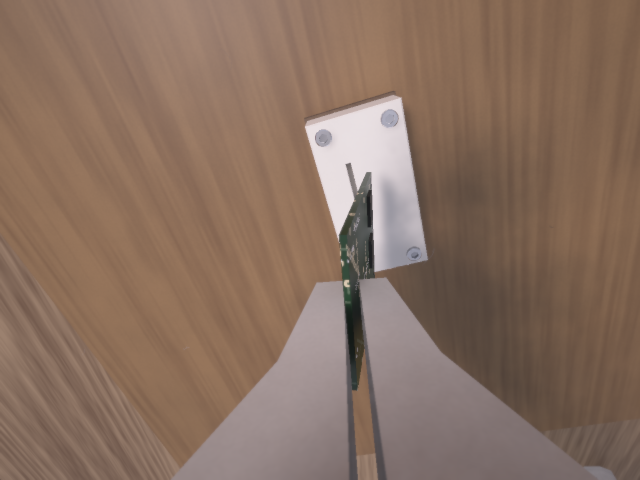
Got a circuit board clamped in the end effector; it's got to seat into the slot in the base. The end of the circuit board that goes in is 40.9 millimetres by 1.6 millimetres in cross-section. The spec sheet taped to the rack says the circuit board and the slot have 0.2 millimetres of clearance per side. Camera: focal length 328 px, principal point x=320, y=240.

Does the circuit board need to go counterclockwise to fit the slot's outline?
Yes
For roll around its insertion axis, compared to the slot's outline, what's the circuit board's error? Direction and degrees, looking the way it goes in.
Clockwise 10°
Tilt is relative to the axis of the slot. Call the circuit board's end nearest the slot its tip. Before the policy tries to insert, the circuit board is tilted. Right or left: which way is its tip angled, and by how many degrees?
Right, 11 degrees
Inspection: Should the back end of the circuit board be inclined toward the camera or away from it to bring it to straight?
The back end should be inclined 5° away from the camera.
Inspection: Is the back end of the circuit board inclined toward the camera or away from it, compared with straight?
The back end is inclined 5° toward the camera.
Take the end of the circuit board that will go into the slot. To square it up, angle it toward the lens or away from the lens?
Toward the lens
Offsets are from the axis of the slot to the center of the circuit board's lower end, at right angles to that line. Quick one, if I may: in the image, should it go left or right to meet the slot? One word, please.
left
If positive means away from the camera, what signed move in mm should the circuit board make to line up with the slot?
+1.0 mm
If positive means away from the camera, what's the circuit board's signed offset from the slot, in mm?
-1.0 mm
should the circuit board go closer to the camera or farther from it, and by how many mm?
farther from the camera, 1.0 mm
